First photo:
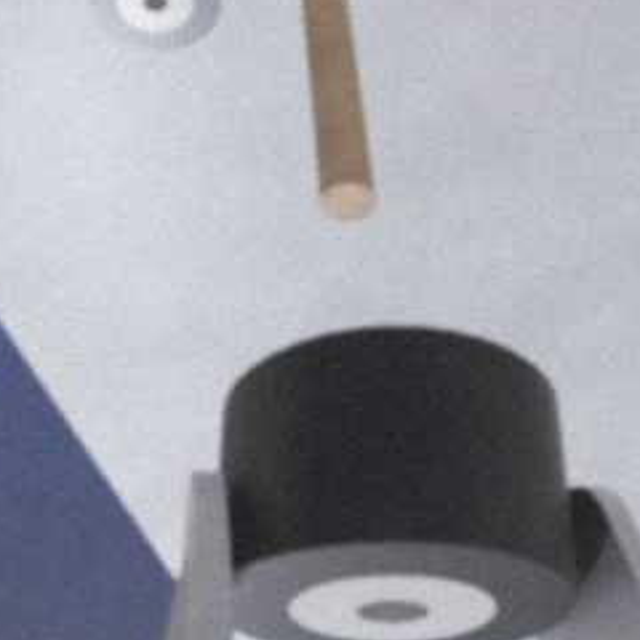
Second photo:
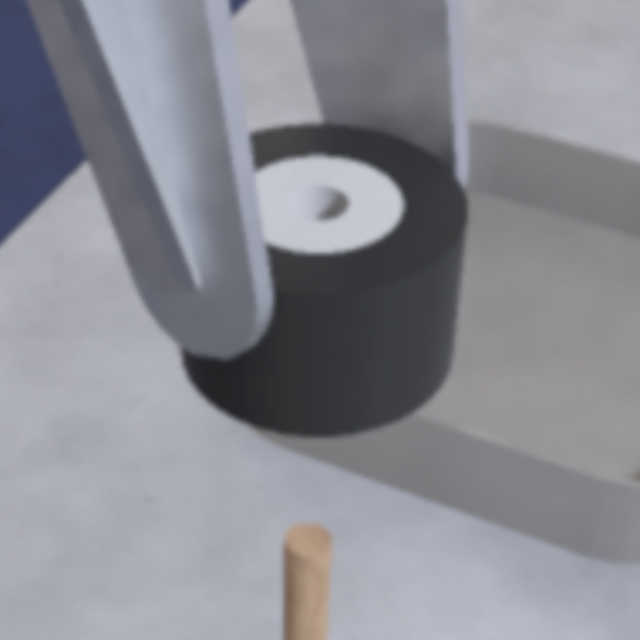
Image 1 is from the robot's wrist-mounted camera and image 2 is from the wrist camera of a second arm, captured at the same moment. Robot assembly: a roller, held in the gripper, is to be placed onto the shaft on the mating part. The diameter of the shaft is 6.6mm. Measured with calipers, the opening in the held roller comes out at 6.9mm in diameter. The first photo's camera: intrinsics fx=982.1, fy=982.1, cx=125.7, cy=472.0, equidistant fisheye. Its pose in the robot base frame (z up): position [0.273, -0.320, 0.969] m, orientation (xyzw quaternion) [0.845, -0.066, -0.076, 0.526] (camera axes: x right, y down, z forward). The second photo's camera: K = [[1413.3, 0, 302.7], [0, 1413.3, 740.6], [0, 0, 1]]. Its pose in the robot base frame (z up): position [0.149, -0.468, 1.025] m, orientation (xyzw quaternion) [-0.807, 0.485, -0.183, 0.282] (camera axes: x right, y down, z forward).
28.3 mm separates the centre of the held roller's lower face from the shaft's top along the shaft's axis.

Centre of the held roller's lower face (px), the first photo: (390, 415)
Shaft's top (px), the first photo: (347, 203)
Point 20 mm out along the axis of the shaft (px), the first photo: (360, 349)
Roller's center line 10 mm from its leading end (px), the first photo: (392, 509)
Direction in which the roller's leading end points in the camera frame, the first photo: [0.10, -0.90, 0.43]
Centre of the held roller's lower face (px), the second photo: (316, 351)
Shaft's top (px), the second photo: (307, 539)
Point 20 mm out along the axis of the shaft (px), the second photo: (311, 420)
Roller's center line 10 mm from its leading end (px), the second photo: (317, 281)
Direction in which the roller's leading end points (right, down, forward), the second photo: [0.00, 0.60, 0.80]
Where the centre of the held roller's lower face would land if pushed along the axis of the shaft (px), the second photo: (310, 526)
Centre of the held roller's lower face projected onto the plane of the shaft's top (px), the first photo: (369, 197)
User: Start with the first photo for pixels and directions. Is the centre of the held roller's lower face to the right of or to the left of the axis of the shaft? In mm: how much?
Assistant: 3 mm right
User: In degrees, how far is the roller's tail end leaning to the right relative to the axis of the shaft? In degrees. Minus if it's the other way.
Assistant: -2
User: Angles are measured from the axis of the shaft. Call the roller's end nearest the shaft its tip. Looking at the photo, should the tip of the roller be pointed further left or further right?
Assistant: It should be pointed further left.
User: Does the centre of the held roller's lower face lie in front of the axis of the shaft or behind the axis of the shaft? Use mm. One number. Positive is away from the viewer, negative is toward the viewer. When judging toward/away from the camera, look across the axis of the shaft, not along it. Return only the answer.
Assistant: -1
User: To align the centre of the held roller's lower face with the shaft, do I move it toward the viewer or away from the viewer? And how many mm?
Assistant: 1 mm away
